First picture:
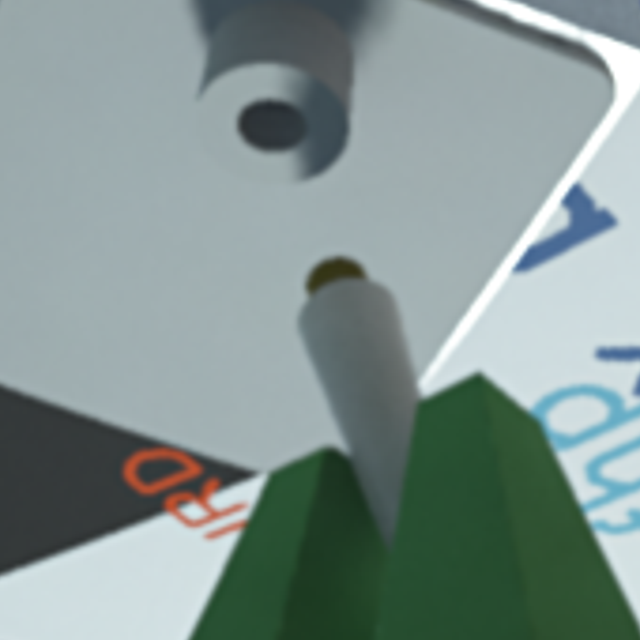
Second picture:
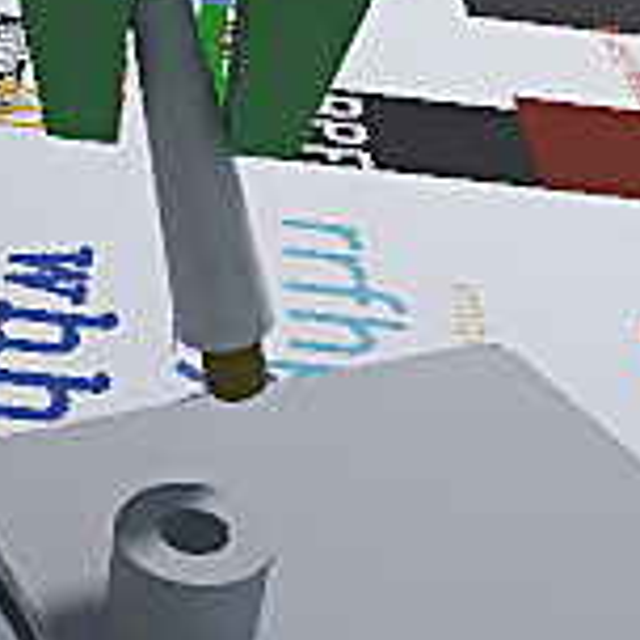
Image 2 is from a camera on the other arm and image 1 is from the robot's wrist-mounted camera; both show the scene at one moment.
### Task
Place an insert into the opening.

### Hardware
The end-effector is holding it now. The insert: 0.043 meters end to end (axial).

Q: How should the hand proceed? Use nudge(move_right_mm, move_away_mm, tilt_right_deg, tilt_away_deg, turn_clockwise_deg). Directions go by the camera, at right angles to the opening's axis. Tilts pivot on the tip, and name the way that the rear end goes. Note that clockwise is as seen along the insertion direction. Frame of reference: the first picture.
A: nudge(-8.0, -13.7, -12, 13, 0)
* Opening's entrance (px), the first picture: [271, 126]
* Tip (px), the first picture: [336, 281]
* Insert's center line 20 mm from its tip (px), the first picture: [374, 396]
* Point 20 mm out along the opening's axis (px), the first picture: [253, 263]
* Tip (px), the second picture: [238, 384]
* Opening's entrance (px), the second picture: [194, 531]
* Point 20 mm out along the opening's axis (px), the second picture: [220, 357]
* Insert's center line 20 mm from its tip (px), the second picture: [203, 214]
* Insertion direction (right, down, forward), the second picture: [-0.10, 0.82, 0.56]
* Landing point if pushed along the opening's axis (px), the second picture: [229, 442]
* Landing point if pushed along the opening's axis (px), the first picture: [339, 233]
